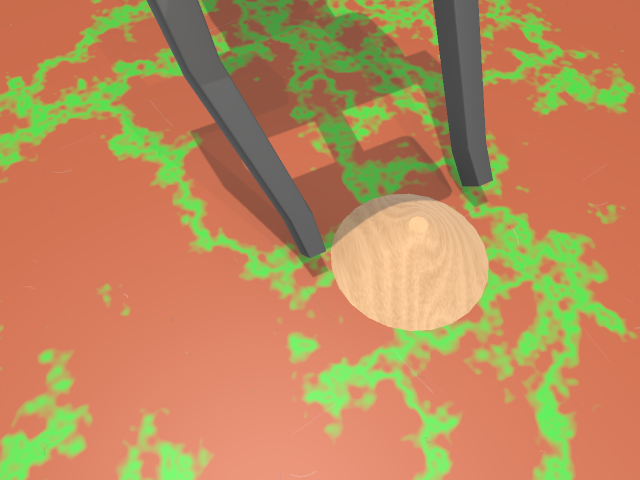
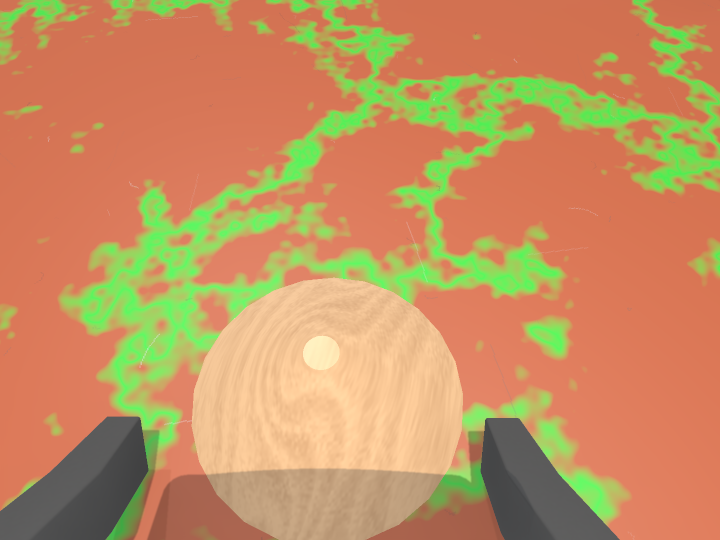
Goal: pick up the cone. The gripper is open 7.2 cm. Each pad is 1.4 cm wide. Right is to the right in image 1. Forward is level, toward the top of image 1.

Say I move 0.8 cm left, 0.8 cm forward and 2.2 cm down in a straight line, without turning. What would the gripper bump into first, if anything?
The table
